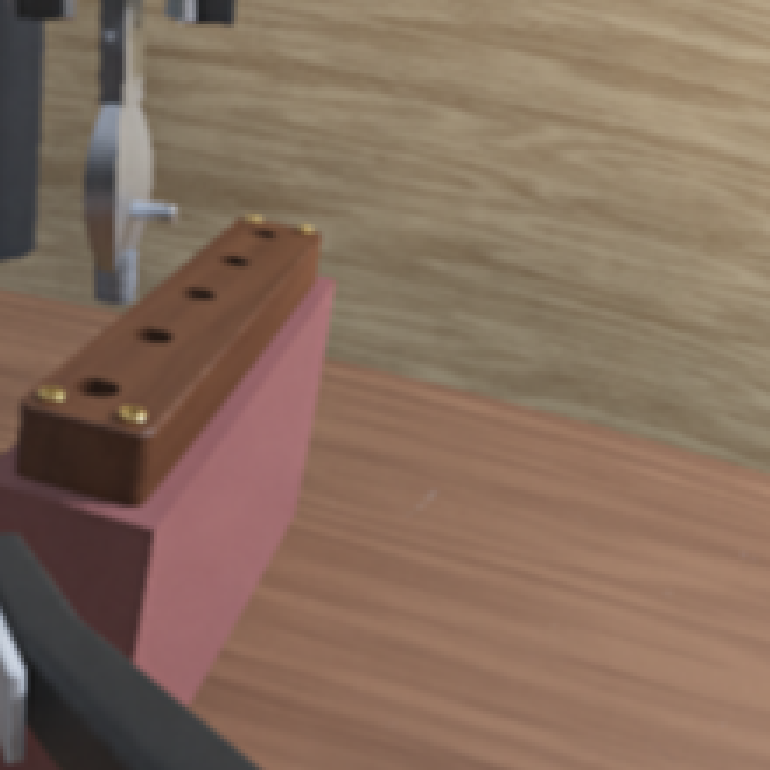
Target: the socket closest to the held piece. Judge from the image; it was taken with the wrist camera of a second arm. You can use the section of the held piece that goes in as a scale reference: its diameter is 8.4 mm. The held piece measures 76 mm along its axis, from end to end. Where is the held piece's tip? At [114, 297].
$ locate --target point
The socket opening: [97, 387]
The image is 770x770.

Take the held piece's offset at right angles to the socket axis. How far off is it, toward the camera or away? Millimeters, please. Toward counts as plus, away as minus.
-5.7 mm
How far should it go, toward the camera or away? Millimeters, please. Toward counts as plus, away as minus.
+5.7 mm
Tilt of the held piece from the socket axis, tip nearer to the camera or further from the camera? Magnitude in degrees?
0 degrees
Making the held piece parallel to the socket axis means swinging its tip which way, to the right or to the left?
left
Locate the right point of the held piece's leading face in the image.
[133, 299]
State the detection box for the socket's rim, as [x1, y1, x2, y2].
[73, 378, 120, 397]
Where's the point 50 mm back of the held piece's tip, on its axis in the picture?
[122, 48]
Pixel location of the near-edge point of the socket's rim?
[96, 396]
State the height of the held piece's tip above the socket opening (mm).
17.4 mm
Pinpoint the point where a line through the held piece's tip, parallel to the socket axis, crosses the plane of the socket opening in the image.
[107, 377]
